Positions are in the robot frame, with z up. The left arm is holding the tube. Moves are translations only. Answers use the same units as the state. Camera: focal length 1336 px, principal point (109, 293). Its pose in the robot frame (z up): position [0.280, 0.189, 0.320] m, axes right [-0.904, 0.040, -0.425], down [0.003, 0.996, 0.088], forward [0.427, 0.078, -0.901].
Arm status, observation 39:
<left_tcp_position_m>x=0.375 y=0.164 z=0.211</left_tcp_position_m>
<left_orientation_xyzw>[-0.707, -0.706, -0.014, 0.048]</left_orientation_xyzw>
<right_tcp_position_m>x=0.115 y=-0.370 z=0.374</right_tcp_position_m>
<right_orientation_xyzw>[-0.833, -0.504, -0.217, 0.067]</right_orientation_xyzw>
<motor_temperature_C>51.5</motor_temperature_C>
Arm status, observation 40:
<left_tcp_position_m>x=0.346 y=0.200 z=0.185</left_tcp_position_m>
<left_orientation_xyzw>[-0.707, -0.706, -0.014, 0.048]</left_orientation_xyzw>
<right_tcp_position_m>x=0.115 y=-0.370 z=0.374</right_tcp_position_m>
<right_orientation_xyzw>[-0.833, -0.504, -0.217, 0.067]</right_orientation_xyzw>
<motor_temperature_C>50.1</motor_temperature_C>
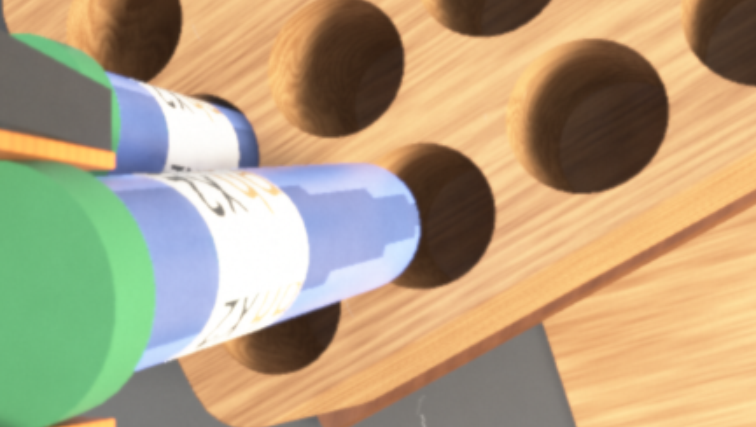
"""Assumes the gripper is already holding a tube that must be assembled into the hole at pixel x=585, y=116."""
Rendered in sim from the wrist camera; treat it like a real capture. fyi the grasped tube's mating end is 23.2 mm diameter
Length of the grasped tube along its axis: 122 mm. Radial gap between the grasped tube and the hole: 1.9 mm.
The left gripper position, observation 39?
x=0.375 y=0.164 z=0.211
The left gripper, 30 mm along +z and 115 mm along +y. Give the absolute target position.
x=0.346 y=0.315 z=0.215
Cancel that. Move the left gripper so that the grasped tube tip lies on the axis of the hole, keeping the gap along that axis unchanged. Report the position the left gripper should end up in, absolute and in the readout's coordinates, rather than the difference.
x=0.308 y=0.182 z=0.185
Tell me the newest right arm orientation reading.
[-0.833, -0.504, -0.217, 0.067]
